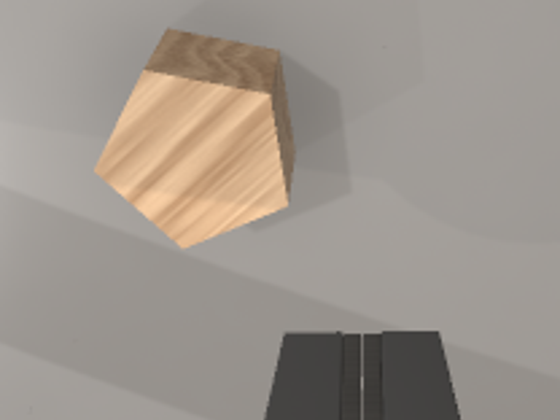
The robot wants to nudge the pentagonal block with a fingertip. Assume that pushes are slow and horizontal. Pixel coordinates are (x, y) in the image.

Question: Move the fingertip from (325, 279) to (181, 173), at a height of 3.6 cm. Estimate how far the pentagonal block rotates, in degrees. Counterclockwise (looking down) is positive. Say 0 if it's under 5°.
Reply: -24
